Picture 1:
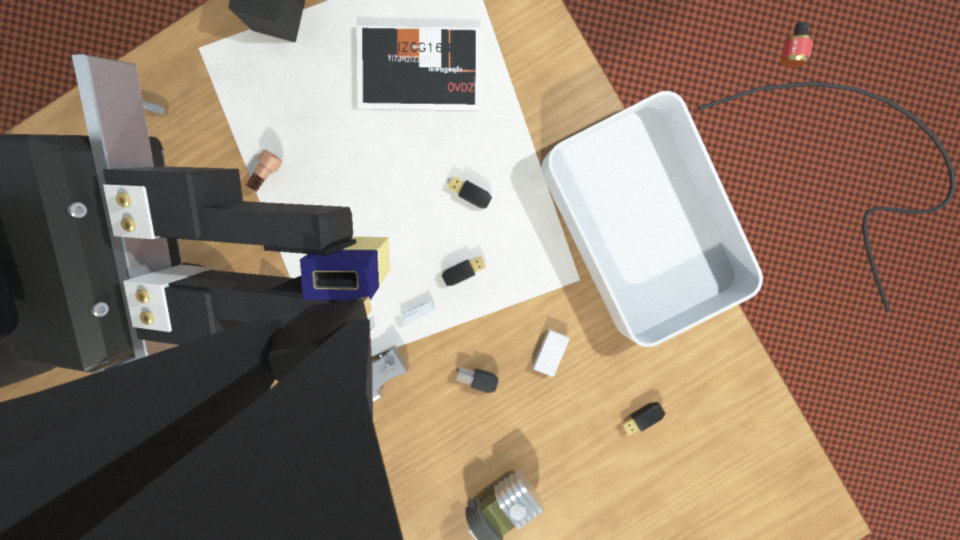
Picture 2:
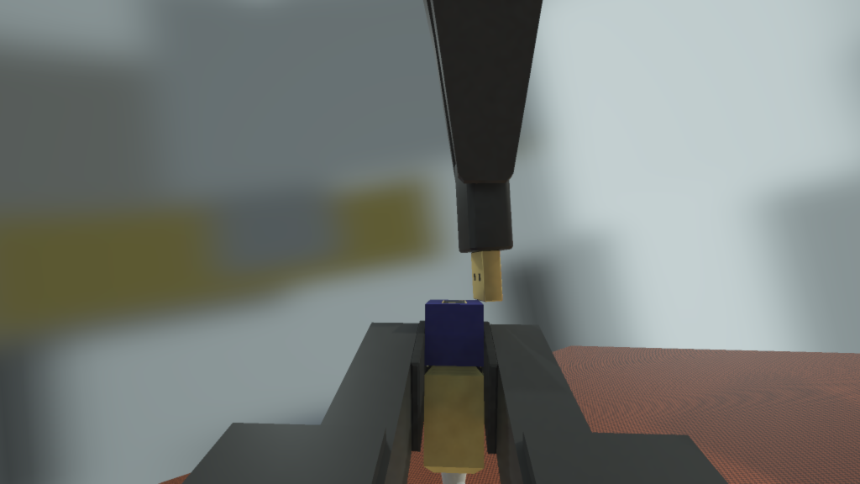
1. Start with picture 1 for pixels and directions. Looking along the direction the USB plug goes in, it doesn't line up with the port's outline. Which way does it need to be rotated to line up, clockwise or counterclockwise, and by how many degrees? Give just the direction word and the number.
clockwise 10.2
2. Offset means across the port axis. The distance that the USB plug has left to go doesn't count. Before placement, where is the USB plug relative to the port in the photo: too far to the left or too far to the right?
It's too far to the right.
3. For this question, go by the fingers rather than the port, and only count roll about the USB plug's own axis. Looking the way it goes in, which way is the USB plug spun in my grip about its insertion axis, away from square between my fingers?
Counterclockwise
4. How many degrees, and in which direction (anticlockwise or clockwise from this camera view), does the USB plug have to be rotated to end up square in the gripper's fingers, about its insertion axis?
10.1°, clockwise
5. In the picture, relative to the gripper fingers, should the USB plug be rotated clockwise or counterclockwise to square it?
It should be rotated clockwise.
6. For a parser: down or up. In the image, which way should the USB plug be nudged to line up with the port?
up
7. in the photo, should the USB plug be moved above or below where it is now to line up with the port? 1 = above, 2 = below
1
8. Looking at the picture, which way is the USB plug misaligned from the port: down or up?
Down
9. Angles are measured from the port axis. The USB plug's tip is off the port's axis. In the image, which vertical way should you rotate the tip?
Up
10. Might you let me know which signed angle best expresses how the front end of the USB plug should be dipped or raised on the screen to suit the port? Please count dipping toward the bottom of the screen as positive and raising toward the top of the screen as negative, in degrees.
-3.0°
